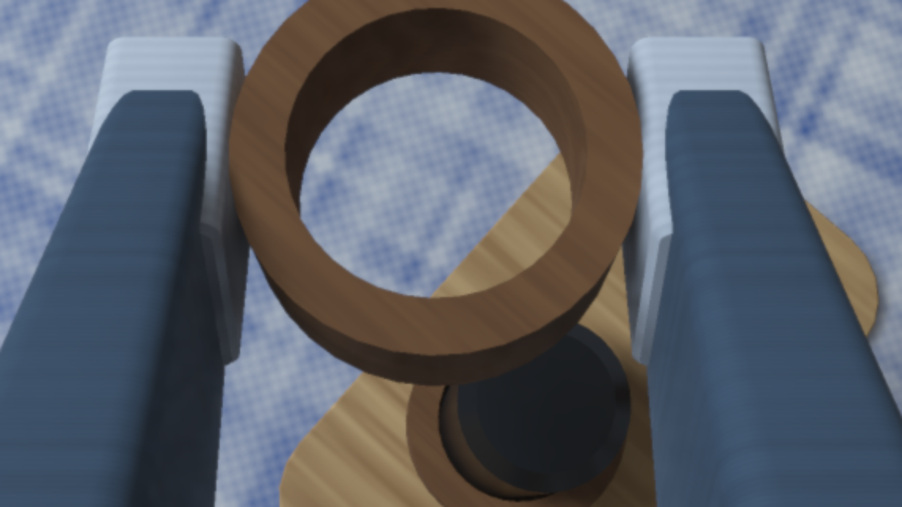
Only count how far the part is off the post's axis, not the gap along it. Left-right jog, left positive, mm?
-14.2 mm
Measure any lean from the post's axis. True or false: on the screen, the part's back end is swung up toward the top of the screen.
True
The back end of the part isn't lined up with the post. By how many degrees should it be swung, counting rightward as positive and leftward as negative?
+2.5°
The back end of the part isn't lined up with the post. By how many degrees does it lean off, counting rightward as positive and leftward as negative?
-2.5°
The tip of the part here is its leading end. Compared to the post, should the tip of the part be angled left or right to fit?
Left.
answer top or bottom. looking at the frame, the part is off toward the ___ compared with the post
top
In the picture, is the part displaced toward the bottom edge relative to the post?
No
